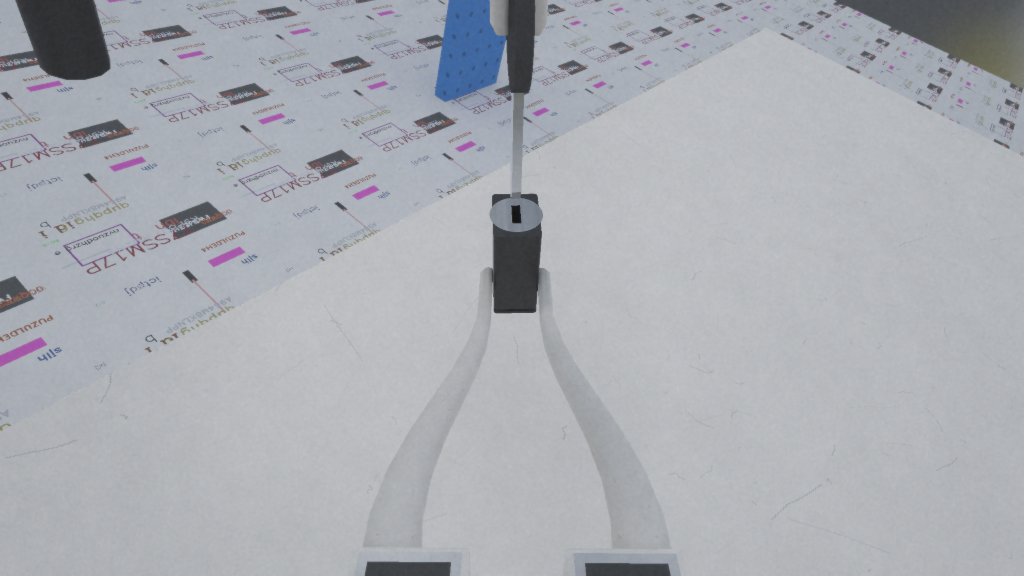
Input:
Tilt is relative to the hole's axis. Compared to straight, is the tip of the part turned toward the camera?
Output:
Yes
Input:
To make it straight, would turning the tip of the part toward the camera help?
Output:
No
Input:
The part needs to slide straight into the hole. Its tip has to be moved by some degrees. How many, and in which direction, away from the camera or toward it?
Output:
4.6 degrees, away from the camera.
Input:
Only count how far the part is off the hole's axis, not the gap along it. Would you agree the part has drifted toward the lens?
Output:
Yes
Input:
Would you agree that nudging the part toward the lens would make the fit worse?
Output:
Yes
